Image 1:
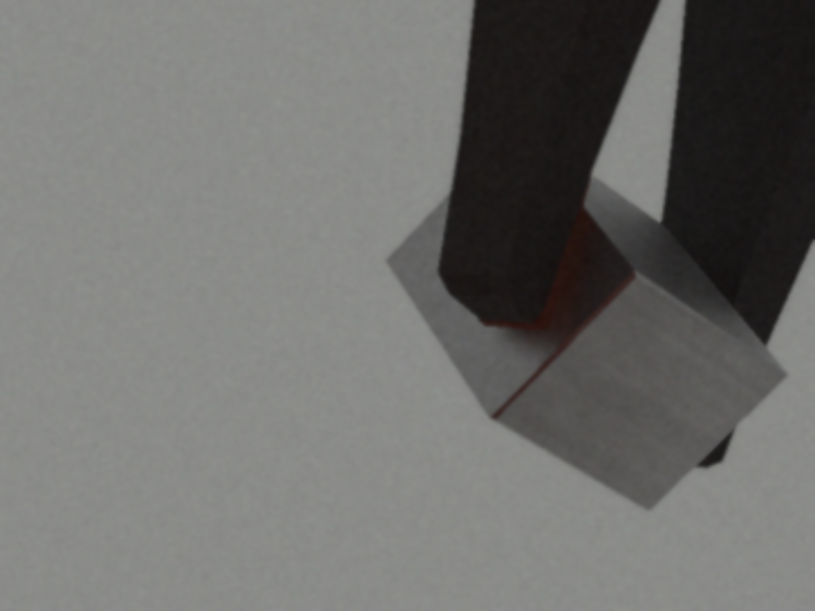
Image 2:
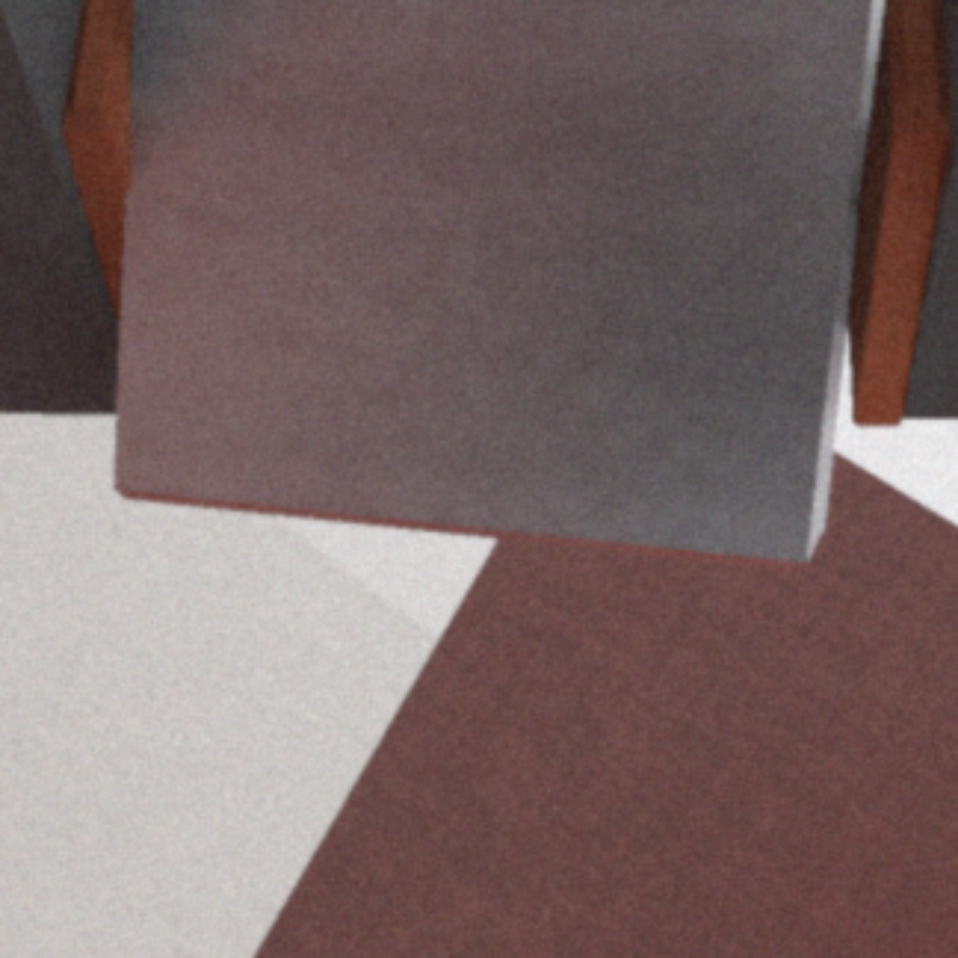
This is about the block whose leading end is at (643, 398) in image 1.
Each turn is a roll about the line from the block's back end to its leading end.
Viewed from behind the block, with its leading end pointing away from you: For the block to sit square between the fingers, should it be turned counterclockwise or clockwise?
Counterclockwise
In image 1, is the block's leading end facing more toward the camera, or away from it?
Toward
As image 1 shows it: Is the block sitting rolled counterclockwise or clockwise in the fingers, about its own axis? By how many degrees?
Counterclockwise, 6.6°
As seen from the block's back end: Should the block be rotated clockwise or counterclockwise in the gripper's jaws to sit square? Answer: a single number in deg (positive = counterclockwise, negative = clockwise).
+6.6
